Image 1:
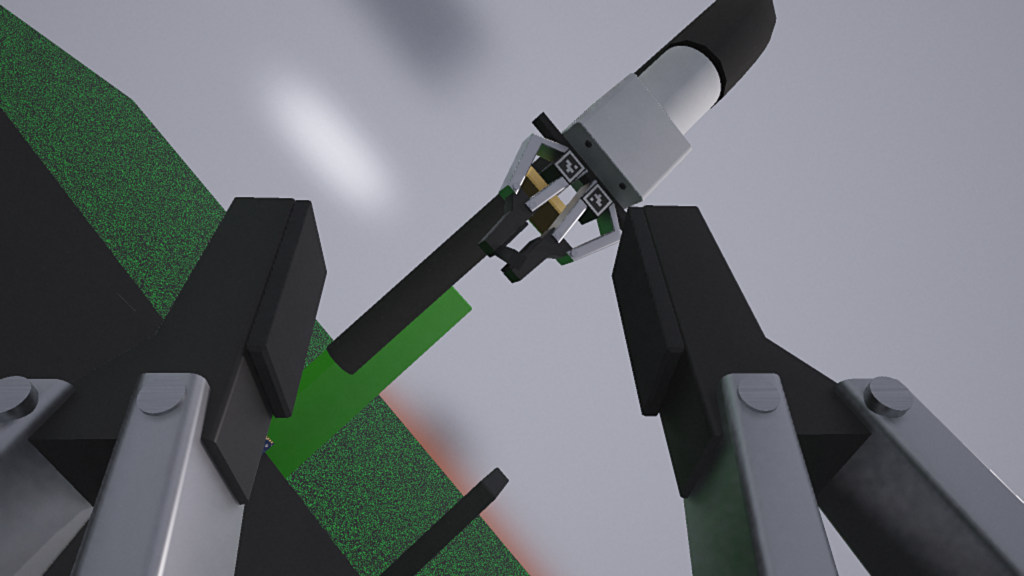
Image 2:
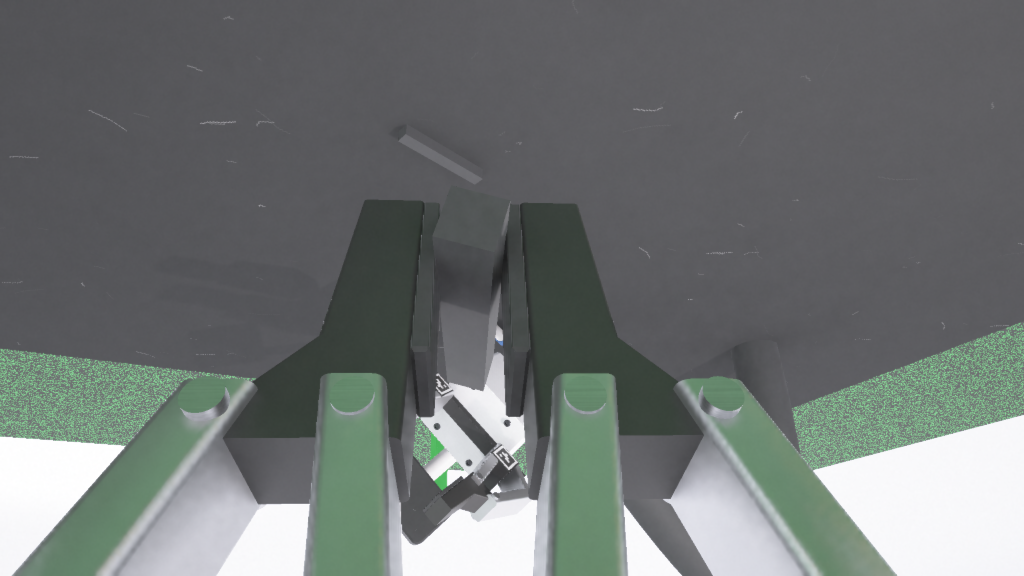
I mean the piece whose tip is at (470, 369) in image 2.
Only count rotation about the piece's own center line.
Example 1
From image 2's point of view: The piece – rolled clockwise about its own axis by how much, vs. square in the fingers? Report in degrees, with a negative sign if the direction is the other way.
15.5

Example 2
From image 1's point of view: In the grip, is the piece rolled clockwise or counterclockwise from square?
counterclockwise

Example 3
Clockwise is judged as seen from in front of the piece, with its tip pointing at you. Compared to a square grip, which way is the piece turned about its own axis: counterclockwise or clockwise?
counterclockwise

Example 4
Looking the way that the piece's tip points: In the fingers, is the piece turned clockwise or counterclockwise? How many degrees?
clockwise, 15.5 deg
